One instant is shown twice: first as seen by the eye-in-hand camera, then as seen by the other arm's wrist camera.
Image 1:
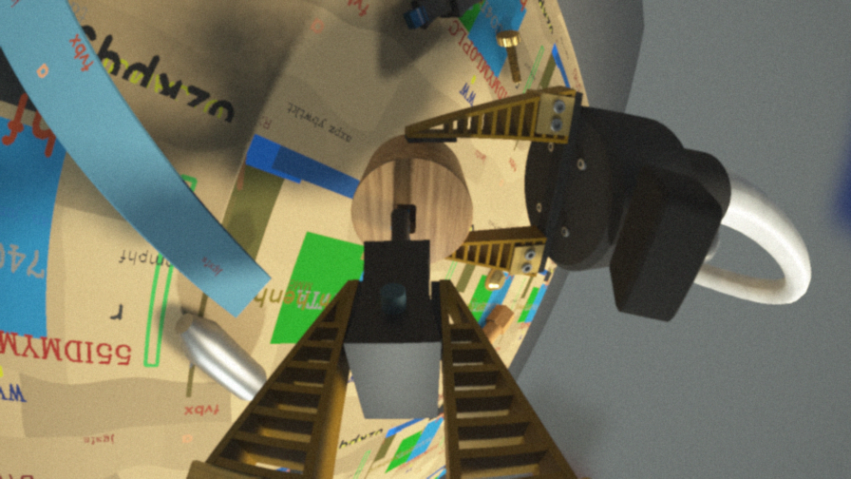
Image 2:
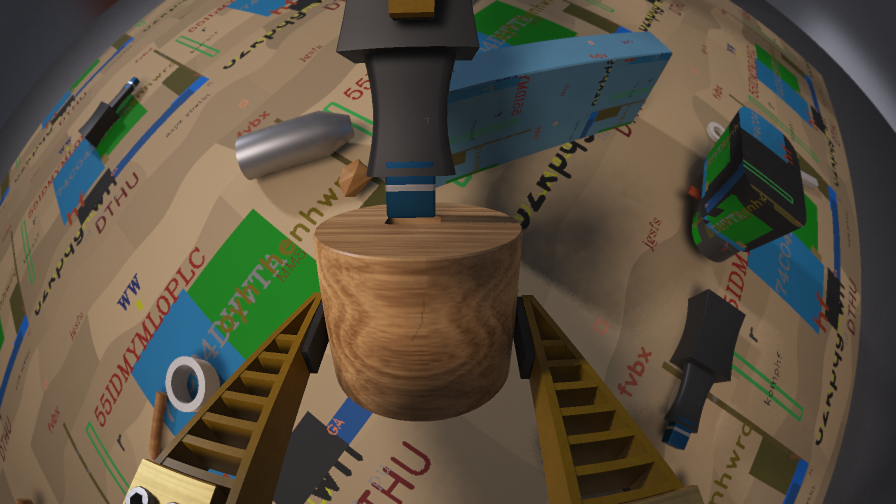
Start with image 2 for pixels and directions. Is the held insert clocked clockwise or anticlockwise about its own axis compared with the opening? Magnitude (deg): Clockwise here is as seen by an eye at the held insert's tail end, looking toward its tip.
2° anticlockwise
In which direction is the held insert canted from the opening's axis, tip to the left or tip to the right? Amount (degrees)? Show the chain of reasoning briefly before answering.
Tip at (411, 214)
30 mm back along its center line: (409, 76)
If it were straight, that would be at (410, 77)
The difference has a component of 0.7 px to the left
At about 4.81 px/mm, that's 0.7 / 4.81 = 0.1 mm
Its tail end leans asin(0.1 / 30) = 0° that way
So: 0°
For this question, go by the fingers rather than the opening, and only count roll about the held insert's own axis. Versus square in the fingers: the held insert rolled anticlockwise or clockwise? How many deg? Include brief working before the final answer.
Across its tip, its midline runs from (389, 214) to (434, 214)
Square in the fingers, that would run from (389, 214) to (434, 214)
So it's rolled about 0°
So: 0°
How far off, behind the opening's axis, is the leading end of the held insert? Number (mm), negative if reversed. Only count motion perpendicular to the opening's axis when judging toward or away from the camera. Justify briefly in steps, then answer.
Image 2: tip at (411, 214), opening at (413, 219)
Image 1: tip at (401, 221), opening at (405, 219)
Let g be the gap along the axis, d the offset away from image 2's camera, and s the offset to the right in image 2
s ≈ -0.4 mm
In image 2 it looks 1.3 mm out along the axis: 0.97 g + 0.25 d = 1.3
In image 1 it looks -1.5 mm across the axis (right is positive): -0.98 d - 0.18 s = -1.5
Solving: g = 0.9 mm, d = 1.6 mm
So: 1.6
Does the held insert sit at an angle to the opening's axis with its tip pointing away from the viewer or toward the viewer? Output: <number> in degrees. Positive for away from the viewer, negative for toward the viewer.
2
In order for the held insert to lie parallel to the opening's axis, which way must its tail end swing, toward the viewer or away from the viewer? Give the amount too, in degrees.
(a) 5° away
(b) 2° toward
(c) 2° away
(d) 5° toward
c
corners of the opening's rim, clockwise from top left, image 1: (395, 203), (416, 204), (415, 234), (395, 233)
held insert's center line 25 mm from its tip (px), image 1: (399, 262)
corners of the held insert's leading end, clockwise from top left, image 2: (390, 211), (434, 210), (434, 217), (387, 218)
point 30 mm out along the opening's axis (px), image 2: (412, 80)
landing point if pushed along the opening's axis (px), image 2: (411, 218)
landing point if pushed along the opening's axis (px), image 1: (401, 220)
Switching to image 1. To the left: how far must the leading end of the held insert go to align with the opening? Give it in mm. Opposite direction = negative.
-1.5
